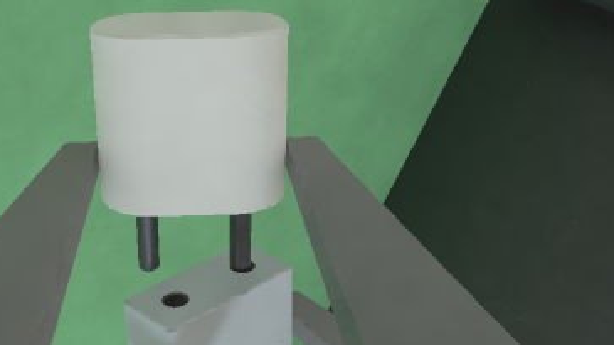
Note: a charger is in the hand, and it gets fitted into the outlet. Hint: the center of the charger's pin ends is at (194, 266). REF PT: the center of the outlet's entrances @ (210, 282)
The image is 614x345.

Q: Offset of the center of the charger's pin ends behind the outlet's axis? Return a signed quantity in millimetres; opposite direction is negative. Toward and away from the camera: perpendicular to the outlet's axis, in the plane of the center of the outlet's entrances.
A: -2
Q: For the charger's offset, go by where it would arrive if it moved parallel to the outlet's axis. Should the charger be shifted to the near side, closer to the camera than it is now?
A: No
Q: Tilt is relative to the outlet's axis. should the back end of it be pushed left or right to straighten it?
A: left
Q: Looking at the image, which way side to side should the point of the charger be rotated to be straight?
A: Right
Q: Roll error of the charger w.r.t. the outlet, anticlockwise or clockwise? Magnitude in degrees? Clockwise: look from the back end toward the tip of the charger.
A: Clockwise, 40°
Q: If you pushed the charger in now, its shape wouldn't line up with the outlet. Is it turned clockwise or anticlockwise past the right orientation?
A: It's turned clockwise past it.
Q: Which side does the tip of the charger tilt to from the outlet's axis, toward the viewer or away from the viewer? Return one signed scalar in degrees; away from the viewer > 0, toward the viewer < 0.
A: -1
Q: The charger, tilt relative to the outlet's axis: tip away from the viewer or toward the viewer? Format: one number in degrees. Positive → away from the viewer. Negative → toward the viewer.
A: -1
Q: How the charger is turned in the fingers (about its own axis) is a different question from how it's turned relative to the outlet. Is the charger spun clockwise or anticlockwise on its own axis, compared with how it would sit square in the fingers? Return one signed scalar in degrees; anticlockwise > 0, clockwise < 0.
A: 0
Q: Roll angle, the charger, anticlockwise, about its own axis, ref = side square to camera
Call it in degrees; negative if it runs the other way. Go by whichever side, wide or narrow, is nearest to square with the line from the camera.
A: 0
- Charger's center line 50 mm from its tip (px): (189, 28)
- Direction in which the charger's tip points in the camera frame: [0.02, 0.94, 0.34]
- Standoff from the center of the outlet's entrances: 5 mm
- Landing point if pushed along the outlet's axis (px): (196, 288)
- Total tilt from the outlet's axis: 2°
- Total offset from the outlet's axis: 4 mm
